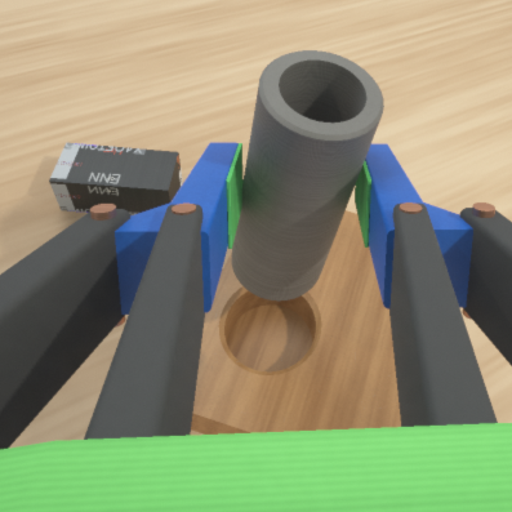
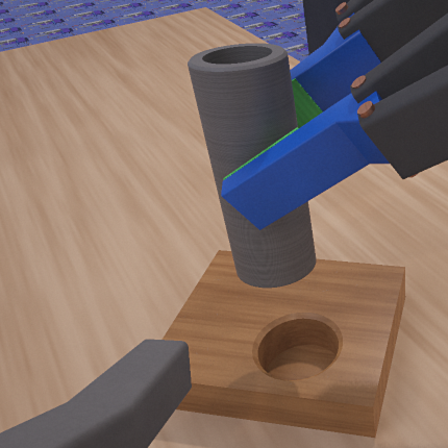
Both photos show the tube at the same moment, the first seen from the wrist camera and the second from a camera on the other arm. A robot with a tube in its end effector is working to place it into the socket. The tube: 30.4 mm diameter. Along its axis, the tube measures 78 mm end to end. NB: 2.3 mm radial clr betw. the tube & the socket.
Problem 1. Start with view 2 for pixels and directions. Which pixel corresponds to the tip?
(276, 264)
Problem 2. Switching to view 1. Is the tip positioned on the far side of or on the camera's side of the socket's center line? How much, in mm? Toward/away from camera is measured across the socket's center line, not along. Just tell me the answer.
2.2 mm to the far side
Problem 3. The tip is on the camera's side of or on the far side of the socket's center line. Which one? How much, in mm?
2.2 mm to the far side
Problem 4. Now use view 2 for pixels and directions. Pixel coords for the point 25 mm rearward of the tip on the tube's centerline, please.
(265, 206)
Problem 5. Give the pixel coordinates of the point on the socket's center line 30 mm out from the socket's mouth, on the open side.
(287, 294)
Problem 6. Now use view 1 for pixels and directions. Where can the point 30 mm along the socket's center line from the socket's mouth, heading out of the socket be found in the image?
(273, 286)
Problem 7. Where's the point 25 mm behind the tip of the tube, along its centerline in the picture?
(289, 215)
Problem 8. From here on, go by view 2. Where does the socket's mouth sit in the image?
(297, 344)
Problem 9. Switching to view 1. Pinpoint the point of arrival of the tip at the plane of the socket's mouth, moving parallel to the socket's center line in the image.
(273, 318)
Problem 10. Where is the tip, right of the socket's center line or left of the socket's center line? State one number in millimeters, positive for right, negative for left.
1.0
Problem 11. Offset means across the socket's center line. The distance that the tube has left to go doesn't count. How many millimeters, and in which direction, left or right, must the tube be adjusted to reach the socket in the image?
1.0 mm, left
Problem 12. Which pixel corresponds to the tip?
(277, 258)
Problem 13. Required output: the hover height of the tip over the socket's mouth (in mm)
45.1
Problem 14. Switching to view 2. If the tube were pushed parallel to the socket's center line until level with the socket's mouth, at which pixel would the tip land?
(292, 343)
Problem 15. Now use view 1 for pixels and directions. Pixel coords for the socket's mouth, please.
(270, 323)
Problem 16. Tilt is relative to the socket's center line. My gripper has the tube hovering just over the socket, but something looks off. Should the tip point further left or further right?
Further right.
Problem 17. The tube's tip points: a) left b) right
a
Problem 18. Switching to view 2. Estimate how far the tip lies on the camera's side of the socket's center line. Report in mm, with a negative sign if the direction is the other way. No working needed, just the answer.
-1.3
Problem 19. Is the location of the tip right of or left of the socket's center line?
left
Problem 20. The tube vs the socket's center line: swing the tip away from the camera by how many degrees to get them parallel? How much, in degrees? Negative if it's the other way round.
6
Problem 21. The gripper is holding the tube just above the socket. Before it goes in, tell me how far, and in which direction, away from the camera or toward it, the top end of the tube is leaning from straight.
6 degrees, away from the camera
